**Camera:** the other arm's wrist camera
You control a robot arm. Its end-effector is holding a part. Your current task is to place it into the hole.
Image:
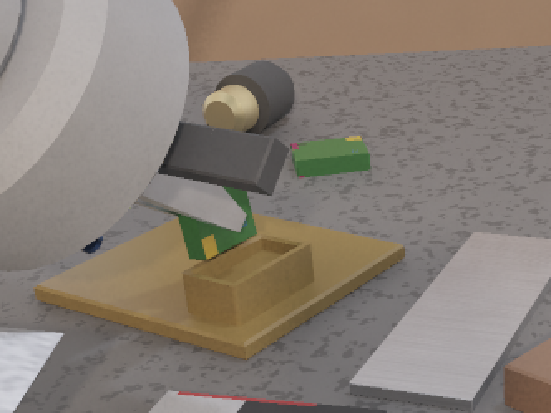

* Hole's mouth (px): (247, 257)
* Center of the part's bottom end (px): (224, 247)
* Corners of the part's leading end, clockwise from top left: (189, 260), (239, 233), (257, 234), (207, 260)
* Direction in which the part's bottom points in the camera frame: [0.18, 0.92, 0.36]
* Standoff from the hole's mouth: 1 mm
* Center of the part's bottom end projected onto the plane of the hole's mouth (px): (224, 252)

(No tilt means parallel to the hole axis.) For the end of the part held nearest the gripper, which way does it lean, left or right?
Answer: left

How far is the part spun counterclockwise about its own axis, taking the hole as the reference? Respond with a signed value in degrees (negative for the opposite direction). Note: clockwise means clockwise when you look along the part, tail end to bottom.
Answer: 0

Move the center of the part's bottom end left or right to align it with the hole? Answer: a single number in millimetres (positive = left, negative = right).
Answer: -5

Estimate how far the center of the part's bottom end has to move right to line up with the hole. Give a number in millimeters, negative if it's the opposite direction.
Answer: 5

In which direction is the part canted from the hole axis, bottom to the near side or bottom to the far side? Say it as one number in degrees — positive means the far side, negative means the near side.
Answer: -7

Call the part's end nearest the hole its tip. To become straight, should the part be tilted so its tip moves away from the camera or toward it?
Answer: It should be tilted so its tip moves away from the camera.

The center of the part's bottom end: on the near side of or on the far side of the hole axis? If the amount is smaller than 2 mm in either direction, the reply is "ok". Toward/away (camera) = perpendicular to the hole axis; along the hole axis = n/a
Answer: Far side

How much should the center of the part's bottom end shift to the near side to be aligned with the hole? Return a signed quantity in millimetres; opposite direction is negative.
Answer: 4
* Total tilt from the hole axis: 9°
